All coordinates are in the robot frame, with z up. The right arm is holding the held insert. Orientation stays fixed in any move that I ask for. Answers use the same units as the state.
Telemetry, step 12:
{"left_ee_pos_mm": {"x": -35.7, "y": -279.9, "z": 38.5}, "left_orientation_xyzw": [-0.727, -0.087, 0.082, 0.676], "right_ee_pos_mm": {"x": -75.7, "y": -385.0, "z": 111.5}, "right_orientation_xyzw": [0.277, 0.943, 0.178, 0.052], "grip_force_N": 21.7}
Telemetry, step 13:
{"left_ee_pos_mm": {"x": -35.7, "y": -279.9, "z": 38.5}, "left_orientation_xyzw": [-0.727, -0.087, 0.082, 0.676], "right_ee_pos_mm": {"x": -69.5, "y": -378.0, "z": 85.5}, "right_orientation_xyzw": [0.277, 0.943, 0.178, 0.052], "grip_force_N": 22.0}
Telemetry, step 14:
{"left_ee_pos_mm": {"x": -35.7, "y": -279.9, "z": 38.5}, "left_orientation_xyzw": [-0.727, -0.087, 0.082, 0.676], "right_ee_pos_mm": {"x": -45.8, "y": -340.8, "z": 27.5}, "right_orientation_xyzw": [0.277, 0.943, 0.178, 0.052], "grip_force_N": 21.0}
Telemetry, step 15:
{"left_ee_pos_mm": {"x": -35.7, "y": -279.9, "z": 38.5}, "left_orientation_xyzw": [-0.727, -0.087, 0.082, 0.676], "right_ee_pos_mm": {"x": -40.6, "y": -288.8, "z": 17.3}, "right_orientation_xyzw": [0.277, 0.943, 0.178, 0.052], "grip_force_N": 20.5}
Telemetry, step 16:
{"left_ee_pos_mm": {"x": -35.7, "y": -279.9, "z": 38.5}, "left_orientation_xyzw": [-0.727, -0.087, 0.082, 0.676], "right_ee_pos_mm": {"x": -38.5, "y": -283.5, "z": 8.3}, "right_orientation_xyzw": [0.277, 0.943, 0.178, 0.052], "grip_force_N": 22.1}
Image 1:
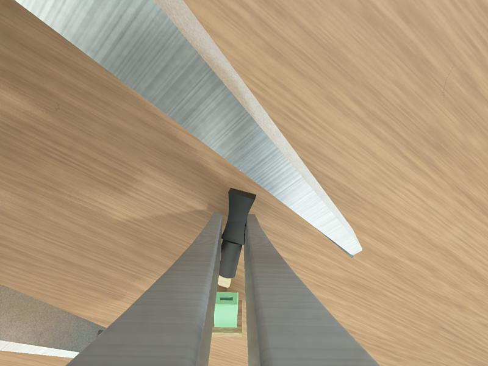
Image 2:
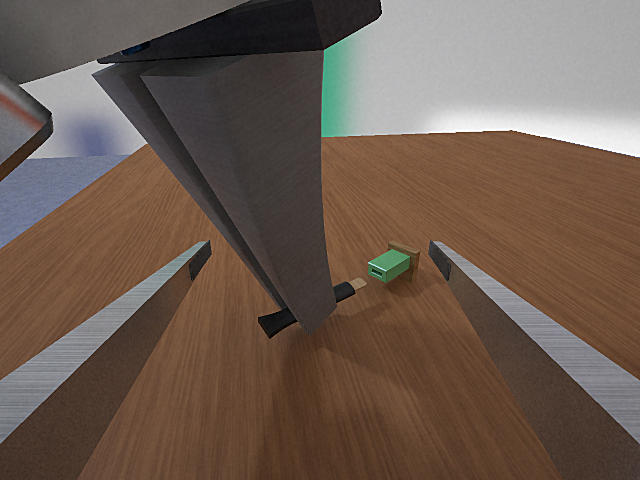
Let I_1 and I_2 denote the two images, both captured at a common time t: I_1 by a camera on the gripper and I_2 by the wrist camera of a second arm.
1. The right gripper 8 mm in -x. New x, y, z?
{"x": -46.5, "y": -283.5, "z": 8.3}
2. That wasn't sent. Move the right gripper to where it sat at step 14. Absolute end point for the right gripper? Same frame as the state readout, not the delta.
{"x": -45.8, "y": -340.8, "z": 27.5}
